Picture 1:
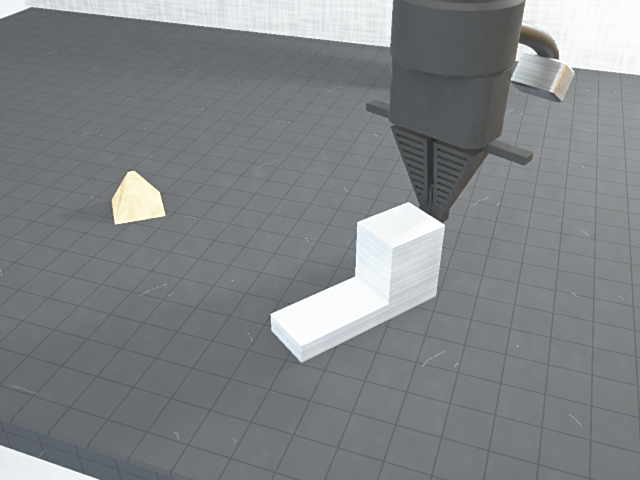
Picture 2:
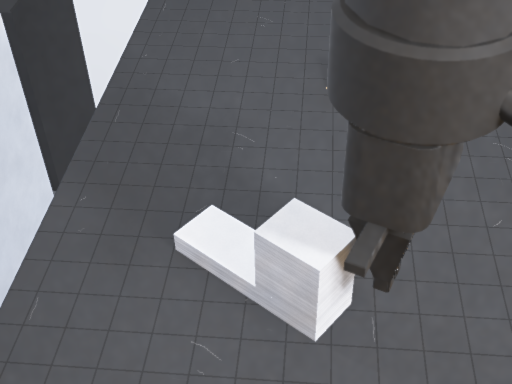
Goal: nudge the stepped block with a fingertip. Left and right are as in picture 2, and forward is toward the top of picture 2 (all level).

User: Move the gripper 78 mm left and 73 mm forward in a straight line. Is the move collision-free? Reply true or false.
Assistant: false
